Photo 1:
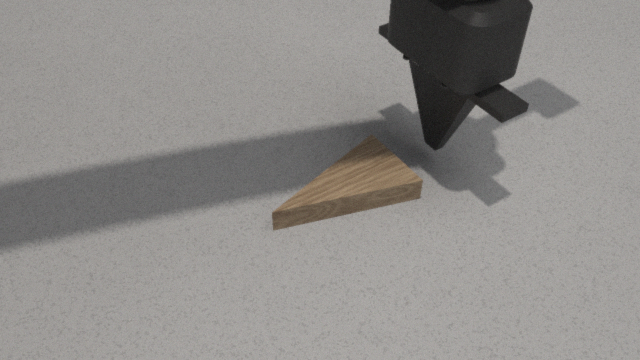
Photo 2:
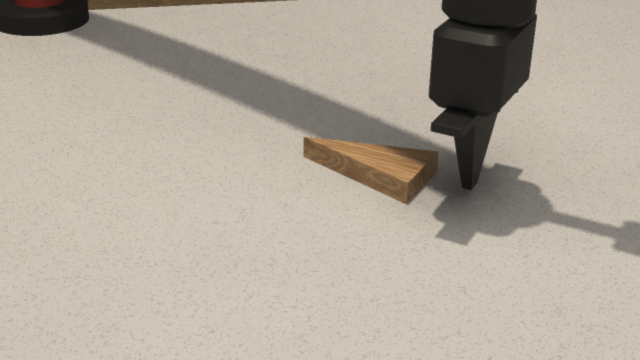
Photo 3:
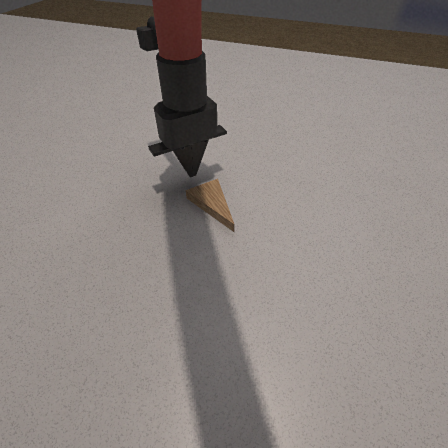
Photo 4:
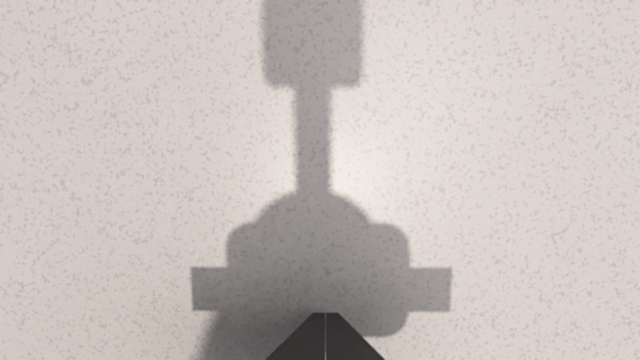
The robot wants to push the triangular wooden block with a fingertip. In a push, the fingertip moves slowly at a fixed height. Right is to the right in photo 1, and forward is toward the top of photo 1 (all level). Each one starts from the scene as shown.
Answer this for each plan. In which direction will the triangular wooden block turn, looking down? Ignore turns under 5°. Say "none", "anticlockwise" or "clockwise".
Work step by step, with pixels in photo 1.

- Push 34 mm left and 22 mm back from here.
Center of mass: (356, 182)
Path: (433, 145) to (384, 168)
The line of the push goes through the center of mass.
That leaves almost no lever to turn it.
Answer: none

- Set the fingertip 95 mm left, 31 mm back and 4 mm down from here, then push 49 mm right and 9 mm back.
Center of mass: (356, 182)
Path: (285, 183) to (365, 194)
Looking along the push, its line passes 6 mm right of the center of mass.
Pushing on the right turns it counterclockwise.
Answer: anticlockwise

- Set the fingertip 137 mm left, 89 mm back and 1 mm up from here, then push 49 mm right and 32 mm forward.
Center of mass: (356, 182)
Path: (204, 250) to (297, 207)
The line of the push goes through the center of mass.
That leaves almost no lever to turn it.
Answer: none

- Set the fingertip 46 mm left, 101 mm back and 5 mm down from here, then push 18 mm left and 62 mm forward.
Center of mass: (356, 182)
Path: (371, 275) to (335, 194)
Looking along the push, its line passes 15 mm left of the center of mass.
Pushing on the left turns it clockwise.
Answer: clockwise

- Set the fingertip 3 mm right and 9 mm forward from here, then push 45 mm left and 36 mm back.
Center of mass: (356, 182)
Path: (435, 136) to (371, 173)
The line of the push goes through the center of mass.
That leaves almost no lever to turn it.
Answer: none
